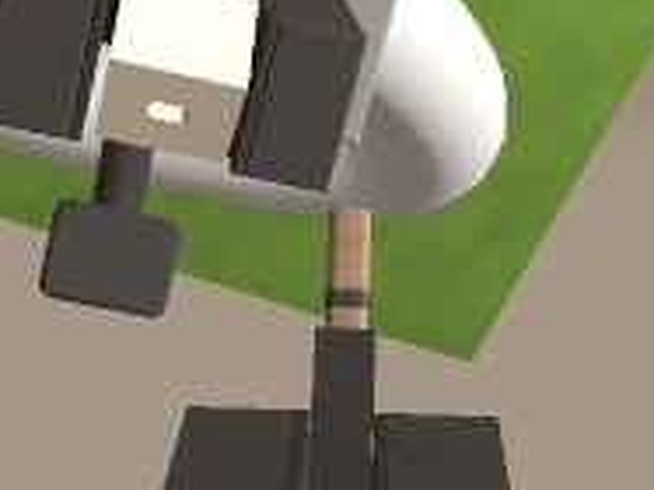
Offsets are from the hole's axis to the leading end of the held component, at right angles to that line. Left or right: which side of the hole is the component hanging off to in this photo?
right
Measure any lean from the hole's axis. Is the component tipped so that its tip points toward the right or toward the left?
Its tip points toward the left.
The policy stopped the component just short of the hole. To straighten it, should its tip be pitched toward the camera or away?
Its tip should be pitched away from the camera.
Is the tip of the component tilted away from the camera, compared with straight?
No
